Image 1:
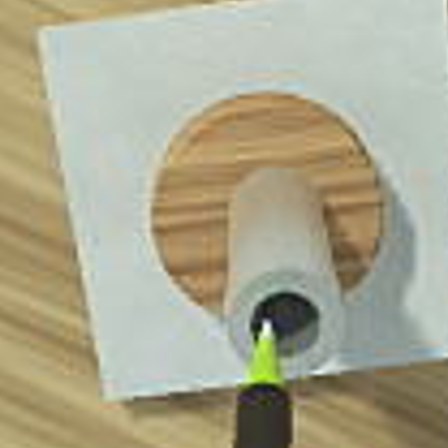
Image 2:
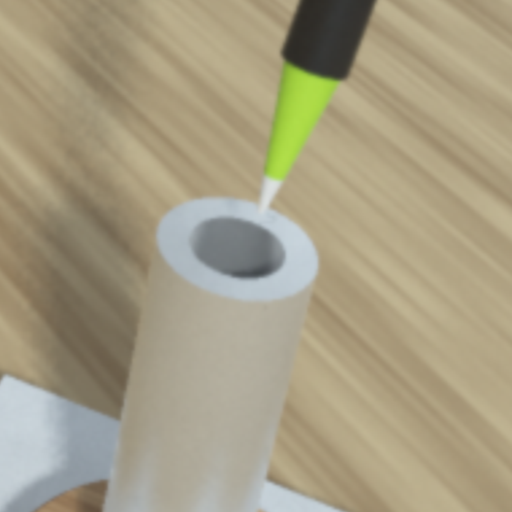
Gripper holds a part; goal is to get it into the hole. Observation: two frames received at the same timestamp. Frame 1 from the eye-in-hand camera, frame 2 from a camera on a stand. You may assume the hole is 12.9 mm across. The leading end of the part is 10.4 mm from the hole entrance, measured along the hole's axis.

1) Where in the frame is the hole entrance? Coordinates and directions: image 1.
(285, 324)
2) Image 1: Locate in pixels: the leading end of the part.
(267, 322)
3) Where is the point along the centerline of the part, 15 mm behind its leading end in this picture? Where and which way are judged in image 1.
(265, 378)
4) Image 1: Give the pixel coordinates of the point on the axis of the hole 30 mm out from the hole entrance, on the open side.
(292, 398)
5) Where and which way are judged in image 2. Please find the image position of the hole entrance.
(237, 247)
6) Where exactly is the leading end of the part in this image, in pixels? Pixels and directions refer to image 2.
(260, 212)
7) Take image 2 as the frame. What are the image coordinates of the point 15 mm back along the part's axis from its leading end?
(298, 107)
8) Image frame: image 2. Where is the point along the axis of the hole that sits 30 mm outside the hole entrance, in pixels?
(279, 57)
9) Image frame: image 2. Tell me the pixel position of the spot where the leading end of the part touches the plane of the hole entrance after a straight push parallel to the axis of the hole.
(245, 276)
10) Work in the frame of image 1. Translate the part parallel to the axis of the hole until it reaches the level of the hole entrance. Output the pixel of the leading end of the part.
(266, 300)
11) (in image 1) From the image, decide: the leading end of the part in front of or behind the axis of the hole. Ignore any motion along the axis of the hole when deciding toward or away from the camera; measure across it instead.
In front
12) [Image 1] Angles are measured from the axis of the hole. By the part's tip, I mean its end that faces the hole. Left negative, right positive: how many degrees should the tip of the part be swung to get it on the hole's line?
-4°
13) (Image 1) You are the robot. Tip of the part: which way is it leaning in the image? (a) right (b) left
a
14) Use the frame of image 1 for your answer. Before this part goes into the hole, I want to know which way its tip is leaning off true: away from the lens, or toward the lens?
Toward the lens
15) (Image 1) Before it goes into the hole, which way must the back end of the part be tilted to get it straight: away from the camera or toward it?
The back end must be tilted 15° toward the camera.
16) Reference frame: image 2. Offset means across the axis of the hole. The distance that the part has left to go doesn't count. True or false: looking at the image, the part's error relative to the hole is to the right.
True
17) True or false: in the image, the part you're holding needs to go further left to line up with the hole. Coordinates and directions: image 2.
True
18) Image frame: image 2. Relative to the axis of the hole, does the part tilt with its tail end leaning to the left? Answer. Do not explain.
No
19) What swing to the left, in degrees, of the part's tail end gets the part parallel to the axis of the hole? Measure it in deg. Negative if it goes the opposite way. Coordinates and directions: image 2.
7
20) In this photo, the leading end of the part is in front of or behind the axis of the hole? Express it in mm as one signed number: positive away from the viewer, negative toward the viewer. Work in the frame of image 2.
-6
